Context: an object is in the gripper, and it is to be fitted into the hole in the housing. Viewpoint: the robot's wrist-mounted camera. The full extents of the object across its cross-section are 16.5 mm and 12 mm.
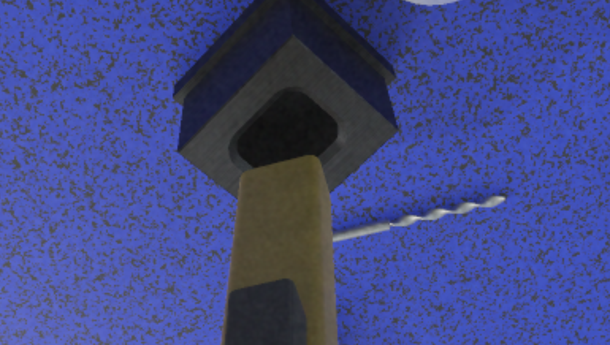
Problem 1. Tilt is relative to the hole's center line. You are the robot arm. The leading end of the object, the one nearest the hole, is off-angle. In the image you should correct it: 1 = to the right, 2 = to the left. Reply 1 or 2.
2
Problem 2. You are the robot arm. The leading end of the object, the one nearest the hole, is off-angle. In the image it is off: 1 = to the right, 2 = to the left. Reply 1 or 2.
1
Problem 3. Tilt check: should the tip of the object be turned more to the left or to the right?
left
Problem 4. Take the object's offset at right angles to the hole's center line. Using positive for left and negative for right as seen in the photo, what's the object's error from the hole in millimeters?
+1 mm
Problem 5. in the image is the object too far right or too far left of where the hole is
too far left
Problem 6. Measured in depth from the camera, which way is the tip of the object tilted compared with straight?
Away from the camera
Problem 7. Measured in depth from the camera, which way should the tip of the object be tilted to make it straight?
Toward the camera
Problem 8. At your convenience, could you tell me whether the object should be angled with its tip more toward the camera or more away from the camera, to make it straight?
Toward
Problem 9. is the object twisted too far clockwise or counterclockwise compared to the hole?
clockwise
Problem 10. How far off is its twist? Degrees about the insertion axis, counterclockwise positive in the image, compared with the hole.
-31
